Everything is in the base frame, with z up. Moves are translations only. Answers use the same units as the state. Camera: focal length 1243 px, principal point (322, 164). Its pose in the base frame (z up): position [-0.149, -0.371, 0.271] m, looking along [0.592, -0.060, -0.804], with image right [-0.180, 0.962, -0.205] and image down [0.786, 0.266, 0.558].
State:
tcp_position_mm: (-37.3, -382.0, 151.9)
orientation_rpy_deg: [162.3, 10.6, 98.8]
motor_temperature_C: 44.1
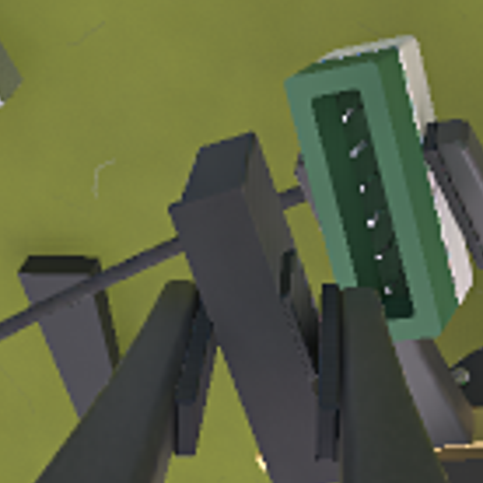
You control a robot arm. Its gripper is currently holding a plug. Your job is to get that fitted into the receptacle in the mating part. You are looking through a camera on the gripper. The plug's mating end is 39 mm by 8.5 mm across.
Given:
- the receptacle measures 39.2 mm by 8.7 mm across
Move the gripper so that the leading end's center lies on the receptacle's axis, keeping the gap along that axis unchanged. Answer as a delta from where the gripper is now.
(-0.1, 4.0, 0.8)
